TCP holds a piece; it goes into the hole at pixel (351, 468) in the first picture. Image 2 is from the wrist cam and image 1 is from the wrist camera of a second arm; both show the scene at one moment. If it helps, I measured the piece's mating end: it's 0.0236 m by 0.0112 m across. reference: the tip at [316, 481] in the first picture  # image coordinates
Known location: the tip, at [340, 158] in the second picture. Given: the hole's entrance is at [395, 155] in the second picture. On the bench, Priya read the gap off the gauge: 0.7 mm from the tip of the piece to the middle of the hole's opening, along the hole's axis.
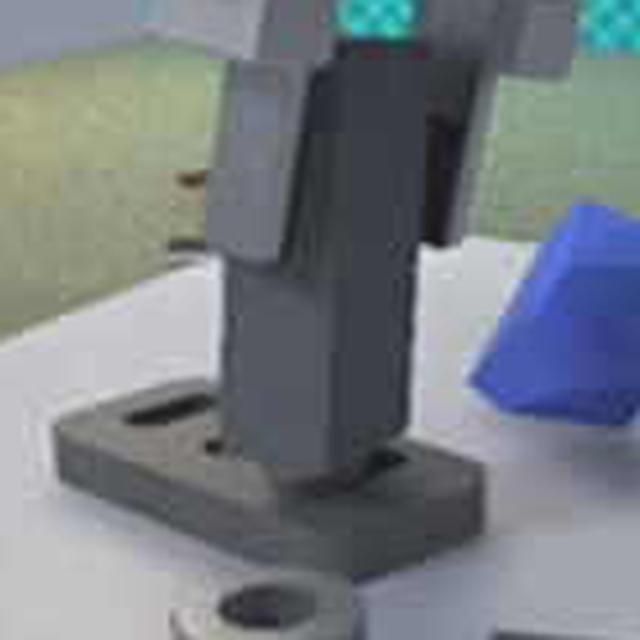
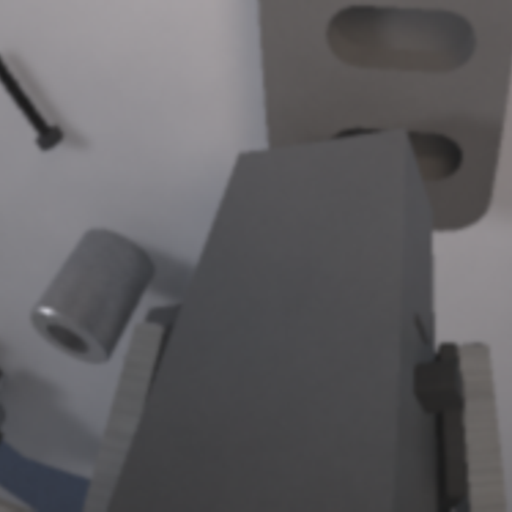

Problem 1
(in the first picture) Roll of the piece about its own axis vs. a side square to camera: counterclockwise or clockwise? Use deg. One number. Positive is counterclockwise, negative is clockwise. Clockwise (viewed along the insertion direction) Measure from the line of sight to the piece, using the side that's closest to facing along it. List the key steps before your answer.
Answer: Across its tip, its midline runs from [292, 476] to [341, 486]
Square to the camera, that would run from [287, 481] to [345, 482]
So it's rolled about 30° clockwise
Answer: -30
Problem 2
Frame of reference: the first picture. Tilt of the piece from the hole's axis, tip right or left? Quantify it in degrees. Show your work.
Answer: Tip at [316, 481]
50 mm back along its center line: [326, 186]
If it were straight, that would be at [311, 188]
The difference has a component of 15.1 px right
At about 6.46 px/mm, that's 15.1 / 6.46 = 2.3 mm
Its rear end leans asin(2.3 / 50) = 3° that way, so its tip points left
Answer: 3° left
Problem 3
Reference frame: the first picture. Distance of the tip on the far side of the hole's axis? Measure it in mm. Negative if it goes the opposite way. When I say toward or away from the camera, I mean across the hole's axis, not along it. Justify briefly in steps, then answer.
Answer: The first picture: tip at [316, 481], hole at [351, 468]
The second picture: tip at [340, 158], hole at [395, 155]
Let g be the gap along the axis, d the offset away from the first picture's camera, and s the offset to the right in the first picture
s ≈ -6.0 mm
In the first picture it looks -2.1 mm out along the axis: 0.93 g + 0.36 d = -2.1
In the second picture it looks 1.9 mm out along the axis: 0.65 g - 0.58 d + 0.49 s = 1.9
Solving: g = 0.7 mm, d = -7.6 mm
Answer: -7.6
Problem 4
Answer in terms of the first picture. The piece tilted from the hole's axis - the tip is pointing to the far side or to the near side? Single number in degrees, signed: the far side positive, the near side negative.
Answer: -2
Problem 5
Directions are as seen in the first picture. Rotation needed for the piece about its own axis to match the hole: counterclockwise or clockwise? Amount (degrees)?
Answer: 16° clockwise
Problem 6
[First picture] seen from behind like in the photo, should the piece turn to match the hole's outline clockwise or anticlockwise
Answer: clockwise
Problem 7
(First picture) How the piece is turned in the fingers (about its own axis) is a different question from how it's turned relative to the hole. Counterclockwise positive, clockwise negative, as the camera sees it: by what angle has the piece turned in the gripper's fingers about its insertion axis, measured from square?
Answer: 16°
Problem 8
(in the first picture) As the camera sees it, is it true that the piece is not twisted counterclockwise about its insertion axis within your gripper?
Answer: No
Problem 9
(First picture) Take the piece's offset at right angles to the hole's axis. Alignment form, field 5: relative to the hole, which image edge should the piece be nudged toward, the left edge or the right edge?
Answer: Right edge
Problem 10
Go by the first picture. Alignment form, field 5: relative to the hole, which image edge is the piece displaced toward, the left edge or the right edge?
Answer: Left edge
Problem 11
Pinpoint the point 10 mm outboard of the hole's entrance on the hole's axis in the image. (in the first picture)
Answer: [351, 414]
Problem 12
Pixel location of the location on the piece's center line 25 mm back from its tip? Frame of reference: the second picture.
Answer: [324, 263]
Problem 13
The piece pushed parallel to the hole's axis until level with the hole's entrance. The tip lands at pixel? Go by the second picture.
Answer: [341, 156]
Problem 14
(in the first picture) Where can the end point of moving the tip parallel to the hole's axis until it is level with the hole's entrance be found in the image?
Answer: [316, 485]
